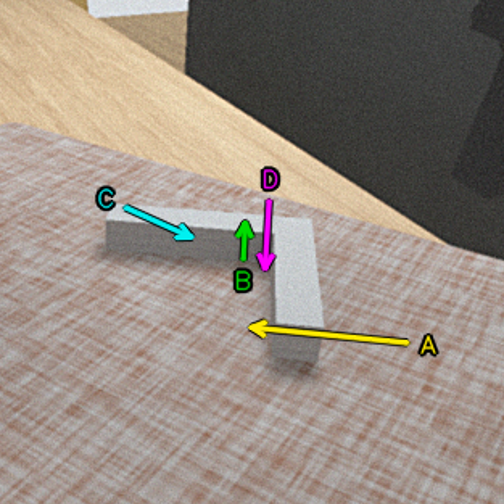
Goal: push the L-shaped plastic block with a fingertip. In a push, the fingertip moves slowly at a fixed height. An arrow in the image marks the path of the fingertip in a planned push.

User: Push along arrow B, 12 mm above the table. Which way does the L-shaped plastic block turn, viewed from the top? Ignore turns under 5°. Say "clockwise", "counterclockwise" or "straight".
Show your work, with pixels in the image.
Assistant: The push goes from [243, 259] to [245, 223].
In the image, it goes mostly up.
The center of mass is at [242, 257].
The push's line passes through the center of mass.
Pushing up, through the center of mass, slides it with almost no turn.
Answer: straight
